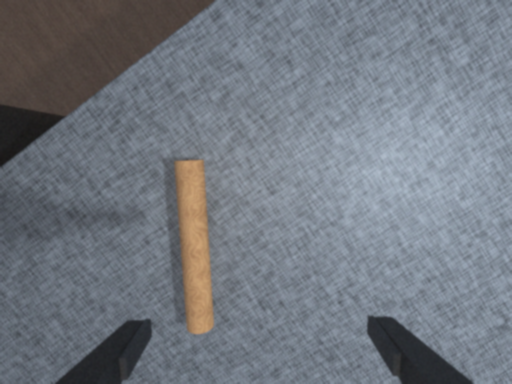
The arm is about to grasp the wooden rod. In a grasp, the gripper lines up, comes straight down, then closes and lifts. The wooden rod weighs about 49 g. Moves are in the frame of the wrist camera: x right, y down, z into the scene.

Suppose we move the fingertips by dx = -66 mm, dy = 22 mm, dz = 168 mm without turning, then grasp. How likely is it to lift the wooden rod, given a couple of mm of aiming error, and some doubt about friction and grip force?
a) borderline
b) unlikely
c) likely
c

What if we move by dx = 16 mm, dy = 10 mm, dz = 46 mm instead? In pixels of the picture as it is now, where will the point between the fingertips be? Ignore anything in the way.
(288, 303)

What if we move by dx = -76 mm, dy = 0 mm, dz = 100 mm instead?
(148, 258)
